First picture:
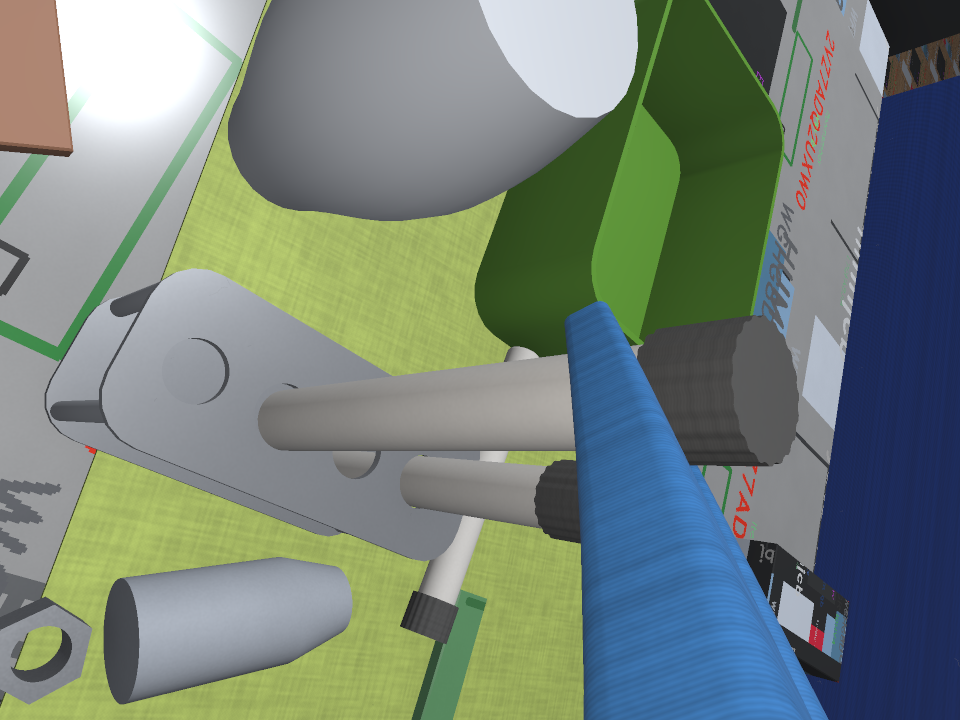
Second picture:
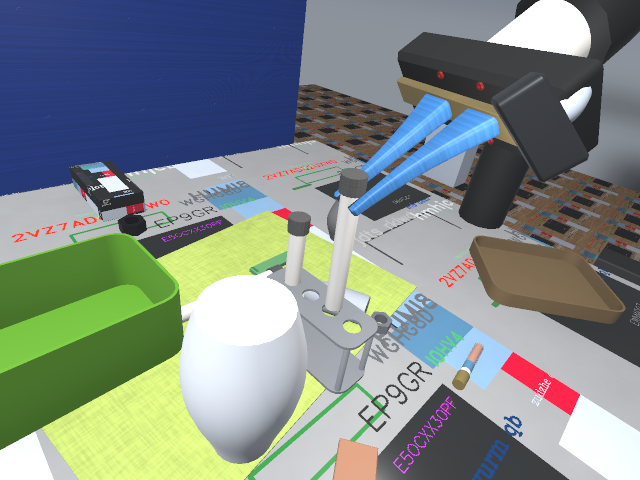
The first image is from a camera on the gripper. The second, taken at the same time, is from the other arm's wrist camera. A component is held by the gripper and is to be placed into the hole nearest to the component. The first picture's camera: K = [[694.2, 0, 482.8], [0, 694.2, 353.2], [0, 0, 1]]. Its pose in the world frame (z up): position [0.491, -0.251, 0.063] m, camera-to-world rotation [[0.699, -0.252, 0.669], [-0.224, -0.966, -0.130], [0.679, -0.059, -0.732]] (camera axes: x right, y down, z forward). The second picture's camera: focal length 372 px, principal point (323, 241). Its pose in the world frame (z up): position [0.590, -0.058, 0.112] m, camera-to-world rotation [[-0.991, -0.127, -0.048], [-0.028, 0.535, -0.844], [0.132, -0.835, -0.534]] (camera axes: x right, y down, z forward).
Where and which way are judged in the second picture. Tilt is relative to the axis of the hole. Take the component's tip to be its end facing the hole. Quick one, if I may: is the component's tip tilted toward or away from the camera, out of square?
Away
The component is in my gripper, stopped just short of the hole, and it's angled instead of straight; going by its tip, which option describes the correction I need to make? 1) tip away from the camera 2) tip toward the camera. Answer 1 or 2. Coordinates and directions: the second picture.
2
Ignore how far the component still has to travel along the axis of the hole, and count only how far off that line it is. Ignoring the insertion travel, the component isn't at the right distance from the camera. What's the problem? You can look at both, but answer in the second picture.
It's too far from the camera.
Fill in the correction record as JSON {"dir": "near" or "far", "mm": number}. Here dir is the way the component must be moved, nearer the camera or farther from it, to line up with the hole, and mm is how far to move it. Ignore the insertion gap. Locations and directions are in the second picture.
{"dir": "near", "mm": 1.2}
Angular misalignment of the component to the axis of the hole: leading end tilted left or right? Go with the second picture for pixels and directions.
right
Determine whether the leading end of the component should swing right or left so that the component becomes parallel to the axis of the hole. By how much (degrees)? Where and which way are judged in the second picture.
left, 2°
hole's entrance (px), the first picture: (283, 413)
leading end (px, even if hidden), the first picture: (284, 420)
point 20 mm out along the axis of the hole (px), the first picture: (327, 414)
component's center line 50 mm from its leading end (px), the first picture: (421, 411)
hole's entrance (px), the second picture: (330, 309)
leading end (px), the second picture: (333, 306)
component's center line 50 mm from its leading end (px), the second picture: (341, 255)
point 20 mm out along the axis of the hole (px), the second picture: (334, 290)
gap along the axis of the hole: 3.1 mm
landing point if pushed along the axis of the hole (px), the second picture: (333, 309)
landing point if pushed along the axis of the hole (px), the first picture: (277, 420)
